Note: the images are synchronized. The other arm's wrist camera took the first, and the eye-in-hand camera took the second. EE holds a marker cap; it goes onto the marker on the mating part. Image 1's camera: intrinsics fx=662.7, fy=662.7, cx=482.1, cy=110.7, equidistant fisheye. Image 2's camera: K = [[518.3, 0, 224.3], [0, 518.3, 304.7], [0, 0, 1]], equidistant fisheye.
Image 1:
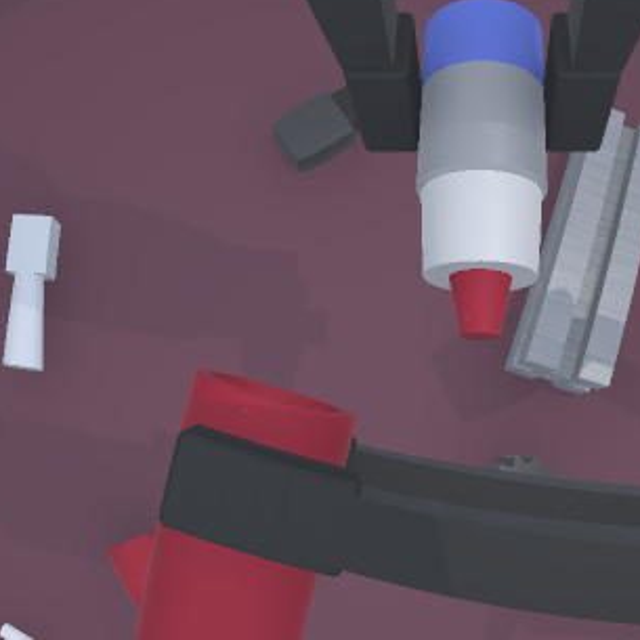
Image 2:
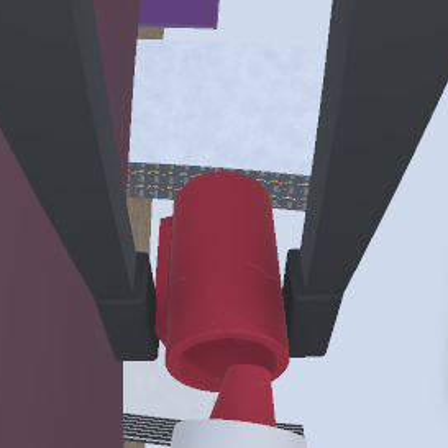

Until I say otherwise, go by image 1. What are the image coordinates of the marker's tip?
(479,336)
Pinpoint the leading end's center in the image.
(276,393)
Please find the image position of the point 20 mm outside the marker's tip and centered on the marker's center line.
(477,505)
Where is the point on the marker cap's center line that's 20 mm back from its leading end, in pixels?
(238,547)
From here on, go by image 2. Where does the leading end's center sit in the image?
(227,365)
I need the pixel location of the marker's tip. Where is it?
(249,371)
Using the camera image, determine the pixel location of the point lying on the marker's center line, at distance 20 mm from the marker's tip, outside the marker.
(267,220)
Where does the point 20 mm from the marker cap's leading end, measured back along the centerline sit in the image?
(224,267)
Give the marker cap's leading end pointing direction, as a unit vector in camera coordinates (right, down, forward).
[0.02, 0.81, -0.59]
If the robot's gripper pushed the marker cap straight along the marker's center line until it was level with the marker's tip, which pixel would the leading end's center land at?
(220,416)
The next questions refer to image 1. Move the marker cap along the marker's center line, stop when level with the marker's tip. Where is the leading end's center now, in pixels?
(282,325)
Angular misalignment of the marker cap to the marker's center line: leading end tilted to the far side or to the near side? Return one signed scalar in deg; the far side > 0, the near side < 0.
-9
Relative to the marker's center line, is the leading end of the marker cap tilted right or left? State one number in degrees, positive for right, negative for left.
11
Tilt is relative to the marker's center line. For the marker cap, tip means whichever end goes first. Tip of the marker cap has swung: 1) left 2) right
2
